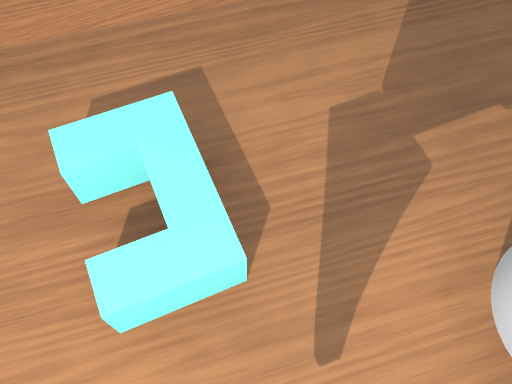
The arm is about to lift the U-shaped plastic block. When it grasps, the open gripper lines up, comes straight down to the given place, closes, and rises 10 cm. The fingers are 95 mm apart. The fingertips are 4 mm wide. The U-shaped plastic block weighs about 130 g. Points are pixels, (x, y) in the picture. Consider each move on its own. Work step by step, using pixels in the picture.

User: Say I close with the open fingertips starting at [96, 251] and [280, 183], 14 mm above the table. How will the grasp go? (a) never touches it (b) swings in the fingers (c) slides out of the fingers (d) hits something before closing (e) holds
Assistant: Way in: clear.
The fingers overlap it by 19 mm from their tips.
Width at the pads: 25 mm
Once gripped, the pads press on it head-on.
Weight: about 130 g
Center of mass: [157, 202], 18 mm horizontally from the middle of where it's gripped
The pads can hold that.
Answer: e

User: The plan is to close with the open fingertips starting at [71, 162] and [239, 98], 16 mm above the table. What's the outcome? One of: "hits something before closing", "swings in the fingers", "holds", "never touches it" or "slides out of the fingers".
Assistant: Way in: a finger hits the U-shaped plastic block at [60, 149].
Answer: hits something before closing

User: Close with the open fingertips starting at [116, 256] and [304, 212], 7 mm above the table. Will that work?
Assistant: Way in: clear.
The fingers overlap it by 25 mm from their tips.
Width at the pads: 27 mm
Once gripped, the pads press on it about 10° from head-on.
Weight: about 130 g
Center of mass: [157, 202], 25 mm horizontally from the middle of where it's gripped
The pads can hold that.
Answer: Yes
